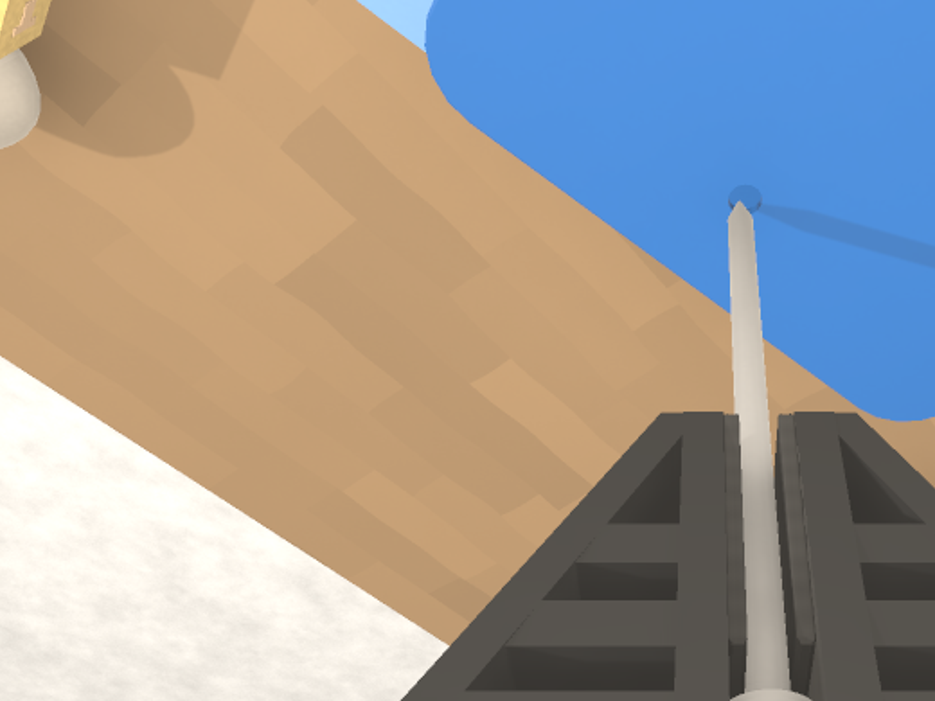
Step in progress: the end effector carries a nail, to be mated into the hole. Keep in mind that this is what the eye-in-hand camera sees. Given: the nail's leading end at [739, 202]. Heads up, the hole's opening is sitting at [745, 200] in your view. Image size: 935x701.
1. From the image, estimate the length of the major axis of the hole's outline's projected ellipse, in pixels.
34 px
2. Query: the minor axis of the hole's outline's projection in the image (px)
30 px
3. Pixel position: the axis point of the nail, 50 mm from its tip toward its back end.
[757, 518]
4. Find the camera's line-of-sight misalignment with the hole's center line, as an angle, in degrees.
29°
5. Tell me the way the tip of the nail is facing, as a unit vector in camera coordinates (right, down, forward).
[0.00, -0.61, 0.79]
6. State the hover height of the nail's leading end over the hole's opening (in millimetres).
0.2 mm
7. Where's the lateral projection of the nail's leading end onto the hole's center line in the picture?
[745, 200]
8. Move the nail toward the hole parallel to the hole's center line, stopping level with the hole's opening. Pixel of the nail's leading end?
[739, 201]
